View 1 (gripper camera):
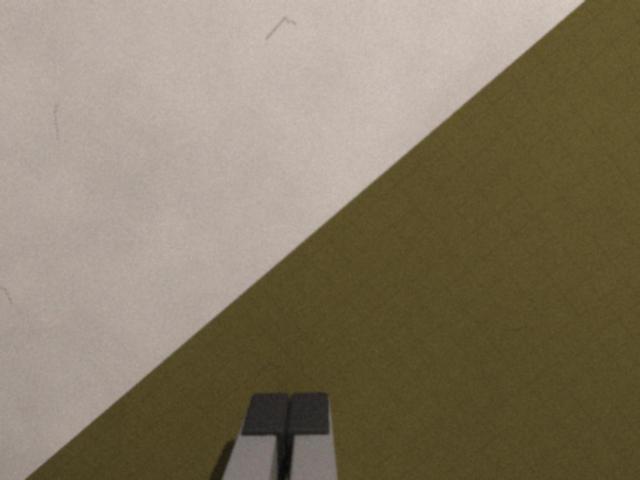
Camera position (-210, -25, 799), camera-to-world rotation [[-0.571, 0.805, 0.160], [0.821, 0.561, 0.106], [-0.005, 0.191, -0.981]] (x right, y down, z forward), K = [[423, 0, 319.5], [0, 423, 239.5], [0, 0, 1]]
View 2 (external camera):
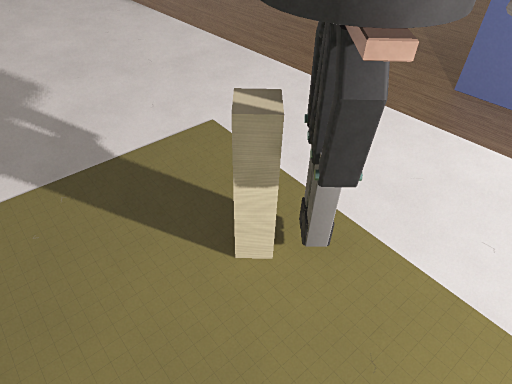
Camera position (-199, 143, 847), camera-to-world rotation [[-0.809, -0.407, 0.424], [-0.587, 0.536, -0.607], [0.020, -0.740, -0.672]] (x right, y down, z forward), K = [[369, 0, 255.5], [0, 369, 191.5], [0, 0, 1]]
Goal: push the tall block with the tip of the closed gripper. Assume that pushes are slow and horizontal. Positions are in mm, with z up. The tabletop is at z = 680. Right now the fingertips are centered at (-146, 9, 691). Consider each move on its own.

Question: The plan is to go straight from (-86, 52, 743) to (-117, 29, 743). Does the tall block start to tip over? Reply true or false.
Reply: true

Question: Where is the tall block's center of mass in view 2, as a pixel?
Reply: (255, 183)

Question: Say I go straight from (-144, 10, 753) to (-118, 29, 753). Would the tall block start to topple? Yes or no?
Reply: Yes
